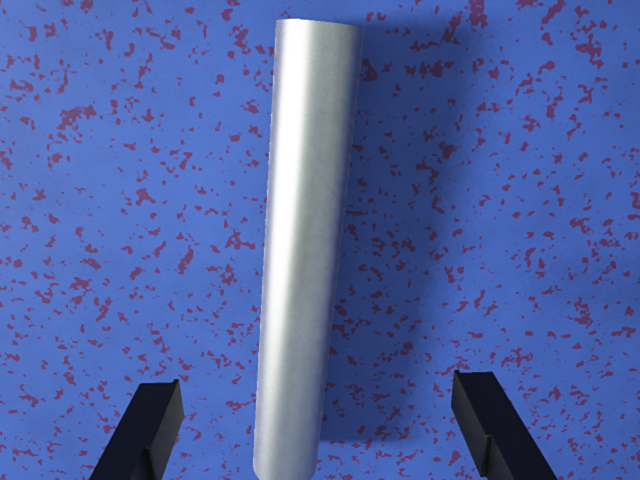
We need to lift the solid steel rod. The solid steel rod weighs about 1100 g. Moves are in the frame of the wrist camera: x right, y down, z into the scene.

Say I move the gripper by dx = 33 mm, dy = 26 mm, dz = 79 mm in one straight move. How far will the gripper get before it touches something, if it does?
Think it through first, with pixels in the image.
Path of the gripper's tip: (317, 392) to (390, 394)
Height above the table: 80 mm to 16 mm
After 68 mm, a finger hits the solid steel rod at (284, 409).
Answer: About 68 mm

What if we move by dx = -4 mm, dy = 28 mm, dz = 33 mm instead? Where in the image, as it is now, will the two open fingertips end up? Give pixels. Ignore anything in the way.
(196, 445) and (414, 437)

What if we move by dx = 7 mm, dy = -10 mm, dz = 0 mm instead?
(207, 363) and (476, 354)

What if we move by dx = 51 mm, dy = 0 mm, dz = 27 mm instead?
(349, 371) and (574, 364)

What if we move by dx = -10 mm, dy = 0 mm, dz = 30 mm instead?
(179, 369) and (401, 361)

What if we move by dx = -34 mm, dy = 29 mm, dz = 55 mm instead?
(137, 422) and (331, 415)

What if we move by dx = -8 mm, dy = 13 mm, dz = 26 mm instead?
(181, 410) and (409, 403)

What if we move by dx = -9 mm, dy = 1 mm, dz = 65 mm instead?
(205, 349) and (389, 343)
